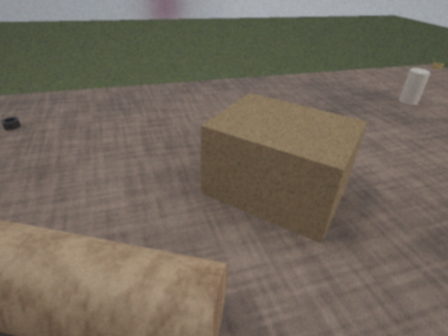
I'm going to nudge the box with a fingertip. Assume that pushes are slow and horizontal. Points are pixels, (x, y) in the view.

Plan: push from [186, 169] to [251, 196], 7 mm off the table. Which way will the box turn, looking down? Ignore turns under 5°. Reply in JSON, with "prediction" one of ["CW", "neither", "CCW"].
{"prediction": "CCW"}
